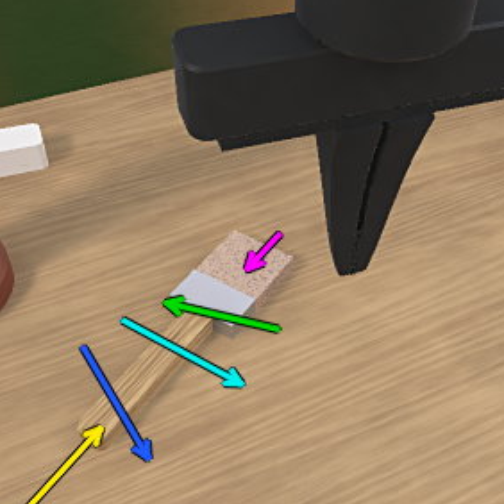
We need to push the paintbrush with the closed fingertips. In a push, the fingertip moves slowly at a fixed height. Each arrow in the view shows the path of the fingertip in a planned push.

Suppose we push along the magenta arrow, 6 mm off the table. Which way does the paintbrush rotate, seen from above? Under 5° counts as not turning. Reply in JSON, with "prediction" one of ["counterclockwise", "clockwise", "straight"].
{"prediction": "straight"}
